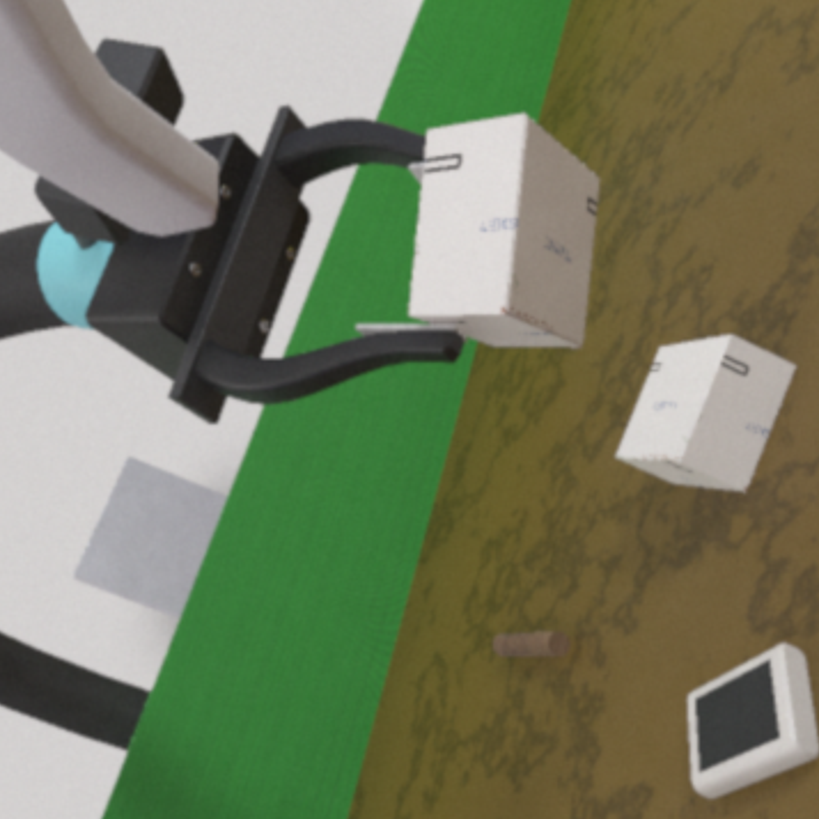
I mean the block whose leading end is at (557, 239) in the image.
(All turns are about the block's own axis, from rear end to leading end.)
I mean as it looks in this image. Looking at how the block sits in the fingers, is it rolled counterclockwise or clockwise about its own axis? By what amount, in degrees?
counterclockwise, 19 deg
